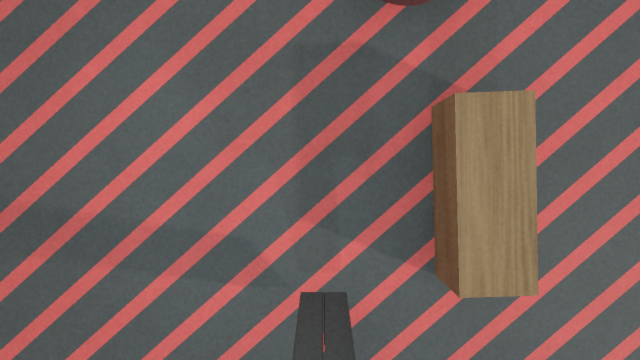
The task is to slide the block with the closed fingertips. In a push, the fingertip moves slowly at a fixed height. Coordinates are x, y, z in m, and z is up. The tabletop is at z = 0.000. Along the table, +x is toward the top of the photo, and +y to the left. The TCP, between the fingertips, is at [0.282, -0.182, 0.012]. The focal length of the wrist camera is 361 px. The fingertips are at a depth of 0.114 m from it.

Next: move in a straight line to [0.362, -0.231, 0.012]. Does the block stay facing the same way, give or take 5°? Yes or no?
No
